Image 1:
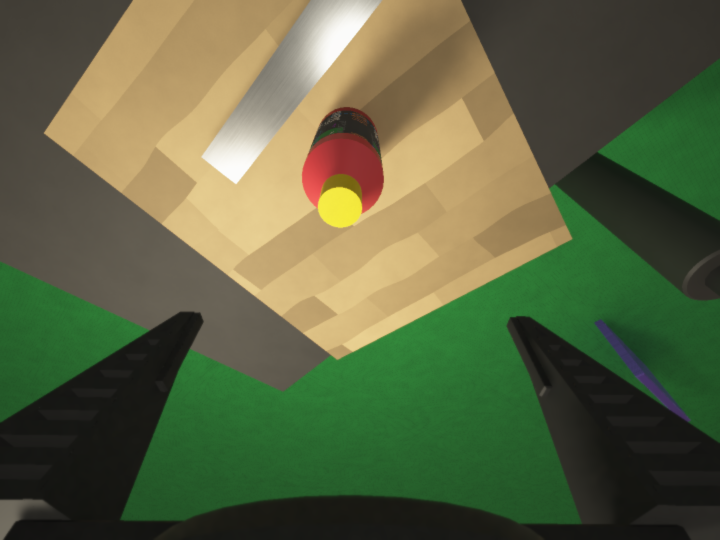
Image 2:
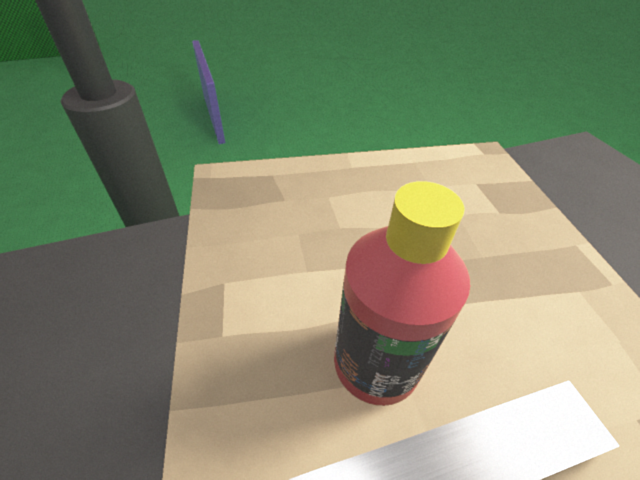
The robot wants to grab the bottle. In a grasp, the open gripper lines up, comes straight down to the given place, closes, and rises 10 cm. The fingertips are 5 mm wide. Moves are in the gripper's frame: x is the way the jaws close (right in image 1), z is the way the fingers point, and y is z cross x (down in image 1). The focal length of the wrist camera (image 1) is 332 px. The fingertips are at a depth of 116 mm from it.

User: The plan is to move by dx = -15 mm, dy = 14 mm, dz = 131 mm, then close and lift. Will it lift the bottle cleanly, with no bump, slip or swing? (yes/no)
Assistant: yes
